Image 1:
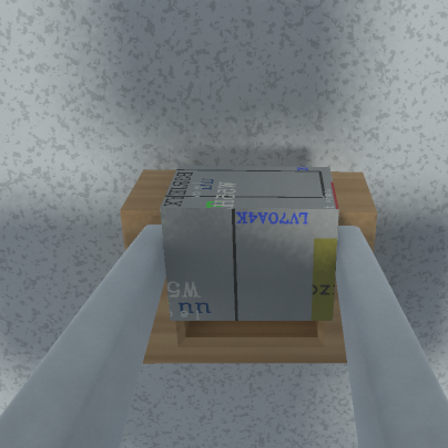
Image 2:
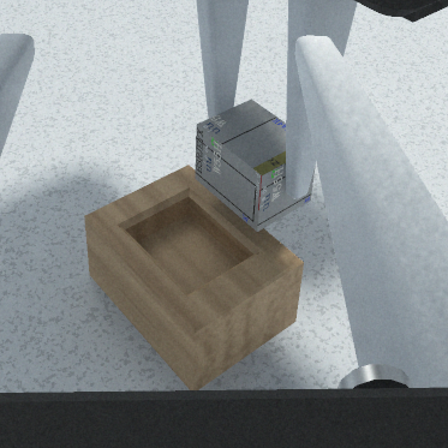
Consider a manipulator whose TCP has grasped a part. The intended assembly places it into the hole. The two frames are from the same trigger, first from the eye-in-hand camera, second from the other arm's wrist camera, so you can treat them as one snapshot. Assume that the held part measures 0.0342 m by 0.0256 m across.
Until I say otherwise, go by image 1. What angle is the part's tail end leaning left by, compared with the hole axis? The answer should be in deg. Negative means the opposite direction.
0
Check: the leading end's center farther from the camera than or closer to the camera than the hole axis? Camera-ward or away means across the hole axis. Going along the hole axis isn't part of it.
closer
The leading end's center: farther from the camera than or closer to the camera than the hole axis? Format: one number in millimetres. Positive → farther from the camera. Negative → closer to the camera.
-27.4
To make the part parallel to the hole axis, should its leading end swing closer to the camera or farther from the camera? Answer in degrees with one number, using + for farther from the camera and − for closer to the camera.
0
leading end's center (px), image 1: (255, 217)
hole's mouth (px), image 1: (250, 297)
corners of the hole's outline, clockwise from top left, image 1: (177, 249), (321, 250), (317, 341), (184, 341)
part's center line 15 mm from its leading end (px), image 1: (252, 245)
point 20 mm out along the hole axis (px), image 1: (247, 339)
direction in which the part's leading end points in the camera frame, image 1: [-0.04, -0.47, 0.88]
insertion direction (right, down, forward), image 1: [-0.04, -0.47, 0.88]
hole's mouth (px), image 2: (188, 237)
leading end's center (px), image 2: (252, 189)
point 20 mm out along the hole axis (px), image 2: (189, 195)
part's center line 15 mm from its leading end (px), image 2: (254, 157)
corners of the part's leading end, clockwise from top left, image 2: (195, 178), (247, 152), (310, 200), (257, 232)
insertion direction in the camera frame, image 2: [-0.04, 0.83, 0.56]
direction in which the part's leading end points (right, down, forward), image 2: [-0.04, 0.83, 0.56]
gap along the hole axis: 8.9 mm
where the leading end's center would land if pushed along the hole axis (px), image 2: (250, 207)
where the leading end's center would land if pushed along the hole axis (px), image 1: (256, 203)
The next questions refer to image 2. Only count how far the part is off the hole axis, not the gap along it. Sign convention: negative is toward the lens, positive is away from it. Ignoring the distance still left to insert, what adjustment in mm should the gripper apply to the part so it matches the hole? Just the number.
-16.7
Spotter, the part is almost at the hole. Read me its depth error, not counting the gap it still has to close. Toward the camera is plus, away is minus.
-16.7 mm
